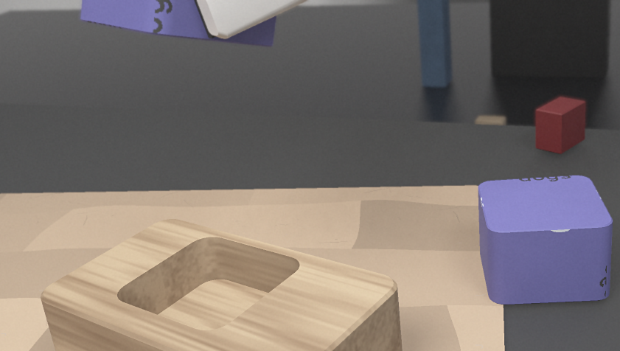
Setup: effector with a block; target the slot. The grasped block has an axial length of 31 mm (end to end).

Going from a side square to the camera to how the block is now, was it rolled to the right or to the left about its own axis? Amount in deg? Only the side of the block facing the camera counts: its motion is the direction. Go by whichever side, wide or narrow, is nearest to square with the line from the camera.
Right, 34.3 degrees
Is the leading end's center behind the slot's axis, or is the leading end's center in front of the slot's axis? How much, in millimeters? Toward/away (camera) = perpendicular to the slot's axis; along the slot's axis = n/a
Behind, 3 mm
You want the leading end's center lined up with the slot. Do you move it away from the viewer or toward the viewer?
Toward
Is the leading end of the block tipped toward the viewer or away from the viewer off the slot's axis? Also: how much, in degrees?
Toward, 10.5 degrees
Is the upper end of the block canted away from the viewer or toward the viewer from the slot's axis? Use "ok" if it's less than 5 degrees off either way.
Away
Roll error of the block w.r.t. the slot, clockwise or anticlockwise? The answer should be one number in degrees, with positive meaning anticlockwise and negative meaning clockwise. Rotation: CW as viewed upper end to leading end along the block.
-10.5
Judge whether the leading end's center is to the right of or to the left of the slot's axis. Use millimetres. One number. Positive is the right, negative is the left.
4
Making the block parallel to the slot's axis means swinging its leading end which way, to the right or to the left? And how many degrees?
Right, 16.1 degrees
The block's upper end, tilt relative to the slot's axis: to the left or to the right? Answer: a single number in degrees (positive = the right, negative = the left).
16.1
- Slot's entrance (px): [209, 278]
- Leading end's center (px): [176, 33]
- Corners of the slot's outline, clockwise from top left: [107, 296], [206, 233], [308, 261], [213, 335]
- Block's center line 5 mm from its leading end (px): [178, 16]
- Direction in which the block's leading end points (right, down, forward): [-0.13, 0.97, 0.18]
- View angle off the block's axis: 88.0 degrees
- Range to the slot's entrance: 27.9 cm
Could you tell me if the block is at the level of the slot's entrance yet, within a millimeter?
No
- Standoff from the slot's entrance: 82 mm
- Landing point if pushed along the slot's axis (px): [219, 272]
